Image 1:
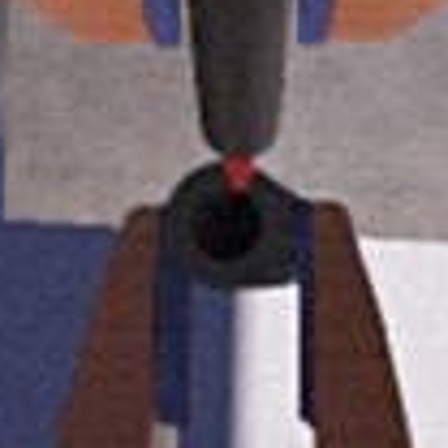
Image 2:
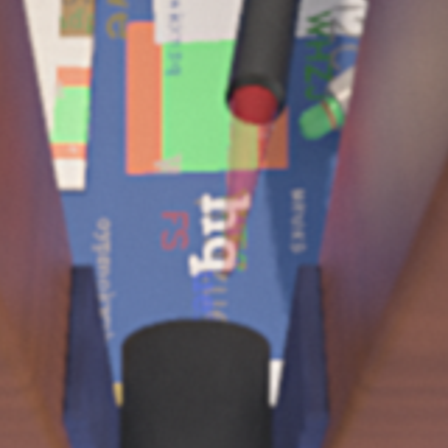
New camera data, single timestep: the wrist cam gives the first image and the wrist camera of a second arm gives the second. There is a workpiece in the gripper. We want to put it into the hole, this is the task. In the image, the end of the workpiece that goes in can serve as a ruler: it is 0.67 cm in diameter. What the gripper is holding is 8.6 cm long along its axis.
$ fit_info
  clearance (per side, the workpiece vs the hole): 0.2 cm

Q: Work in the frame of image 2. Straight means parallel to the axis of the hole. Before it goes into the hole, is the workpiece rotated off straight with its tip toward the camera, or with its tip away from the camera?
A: It's rotated with its tip toward the camera.

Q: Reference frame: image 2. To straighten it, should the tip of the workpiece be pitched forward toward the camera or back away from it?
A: The tip should be pitched back away from the camera.

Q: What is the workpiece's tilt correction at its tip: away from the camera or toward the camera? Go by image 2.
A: The tip needs 9° away from the camera.

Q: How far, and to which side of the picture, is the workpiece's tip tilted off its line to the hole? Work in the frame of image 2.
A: 8° to the left

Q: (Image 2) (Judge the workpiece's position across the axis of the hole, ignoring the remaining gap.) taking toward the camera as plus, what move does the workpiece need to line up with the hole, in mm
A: +5 mm

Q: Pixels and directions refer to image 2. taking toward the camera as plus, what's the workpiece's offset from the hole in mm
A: -5 mm

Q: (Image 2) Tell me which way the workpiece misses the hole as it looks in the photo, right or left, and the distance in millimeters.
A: Right, 4 millimeters

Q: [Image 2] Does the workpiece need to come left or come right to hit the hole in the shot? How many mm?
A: Left, 4 mm

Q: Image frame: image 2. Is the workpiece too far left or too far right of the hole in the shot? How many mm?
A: Right, 4 mm
